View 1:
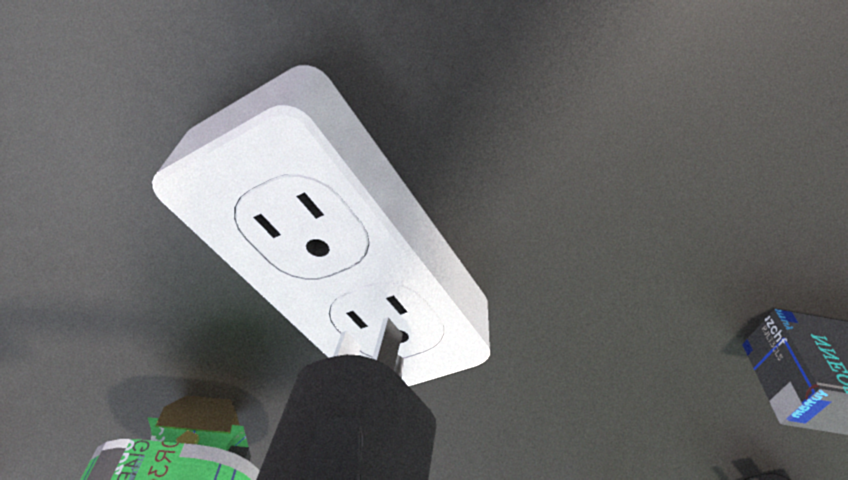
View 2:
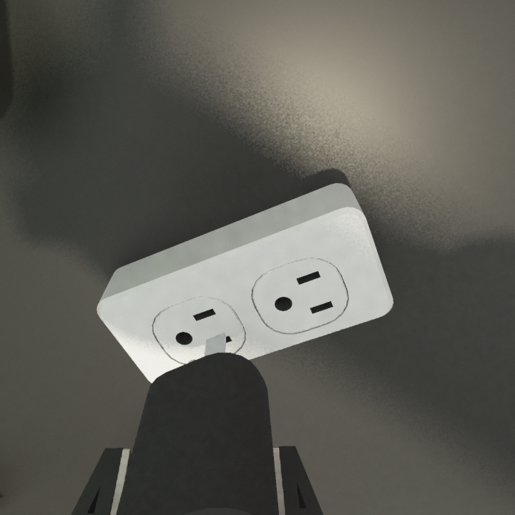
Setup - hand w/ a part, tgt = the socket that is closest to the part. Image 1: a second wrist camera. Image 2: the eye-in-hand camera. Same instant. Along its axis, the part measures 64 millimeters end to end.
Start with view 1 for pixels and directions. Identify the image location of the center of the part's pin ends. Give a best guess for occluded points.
(383, 344)
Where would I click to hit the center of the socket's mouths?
(387, 324)
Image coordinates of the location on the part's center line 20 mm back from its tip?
(364, 414)
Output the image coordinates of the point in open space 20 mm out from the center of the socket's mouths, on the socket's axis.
(378, 387)
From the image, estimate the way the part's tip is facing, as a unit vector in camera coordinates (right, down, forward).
[0.15, -0.63, 0.76]
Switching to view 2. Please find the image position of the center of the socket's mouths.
(199, 333)
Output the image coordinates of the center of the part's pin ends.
(210, 357)
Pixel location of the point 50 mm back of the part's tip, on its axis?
(199, 500)
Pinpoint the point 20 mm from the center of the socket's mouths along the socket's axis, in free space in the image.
(192, 376)
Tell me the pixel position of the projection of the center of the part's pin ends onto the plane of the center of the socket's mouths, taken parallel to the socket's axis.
(213, 335)
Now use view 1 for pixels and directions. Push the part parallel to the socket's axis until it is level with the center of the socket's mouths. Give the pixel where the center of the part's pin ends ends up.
(388, 311)
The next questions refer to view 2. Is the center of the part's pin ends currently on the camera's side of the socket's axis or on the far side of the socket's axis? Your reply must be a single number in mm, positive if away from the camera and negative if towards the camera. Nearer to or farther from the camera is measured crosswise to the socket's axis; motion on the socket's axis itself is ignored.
0.2
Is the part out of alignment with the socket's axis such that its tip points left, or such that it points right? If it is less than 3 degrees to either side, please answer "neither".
neither
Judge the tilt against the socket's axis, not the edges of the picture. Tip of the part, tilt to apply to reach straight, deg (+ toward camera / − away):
6°
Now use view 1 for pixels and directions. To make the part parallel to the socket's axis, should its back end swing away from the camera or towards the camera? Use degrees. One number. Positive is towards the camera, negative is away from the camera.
-1
